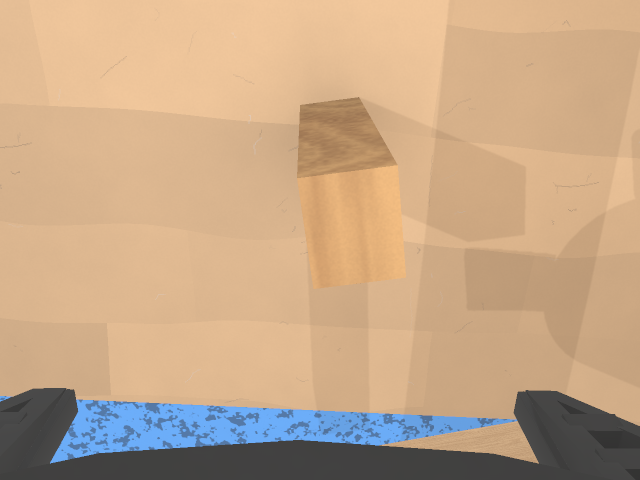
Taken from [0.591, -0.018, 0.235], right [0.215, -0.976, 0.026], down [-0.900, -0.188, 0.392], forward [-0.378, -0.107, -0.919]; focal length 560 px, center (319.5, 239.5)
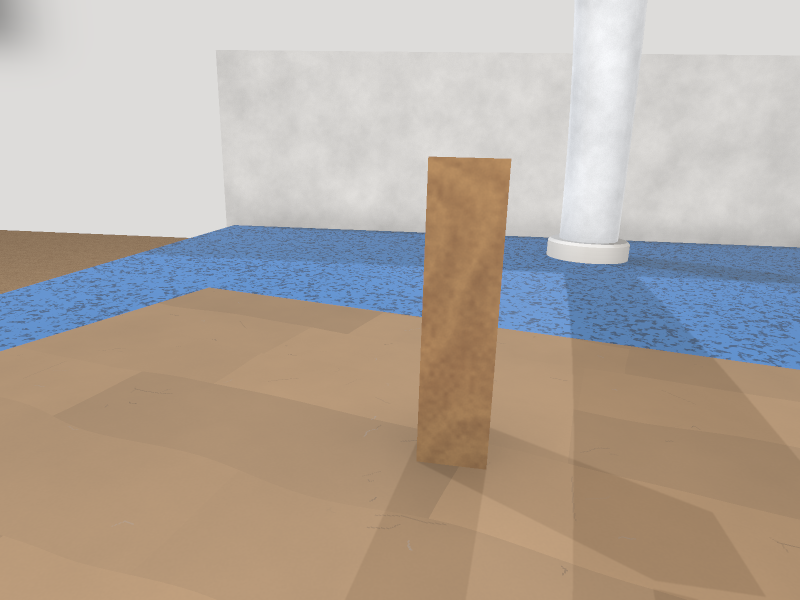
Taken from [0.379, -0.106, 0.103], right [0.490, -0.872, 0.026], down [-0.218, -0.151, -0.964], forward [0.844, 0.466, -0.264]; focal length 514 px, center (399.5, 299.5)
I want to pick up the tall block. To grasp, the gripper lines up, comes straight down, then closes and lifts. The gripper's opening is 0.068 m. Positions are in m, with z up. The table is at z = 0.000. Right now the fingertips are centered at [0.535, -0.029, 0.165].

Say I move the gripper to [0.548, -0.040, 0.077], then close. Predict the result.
It's held firmly, and lifts cleanly.

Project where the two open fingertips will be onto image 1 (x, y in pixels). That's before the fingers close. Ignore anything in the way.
[230, 174] and [462, 178]

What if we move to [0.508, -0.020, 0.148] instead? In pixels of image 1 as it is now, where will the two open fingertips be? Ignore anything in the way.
[60, 444] and [401, 444]
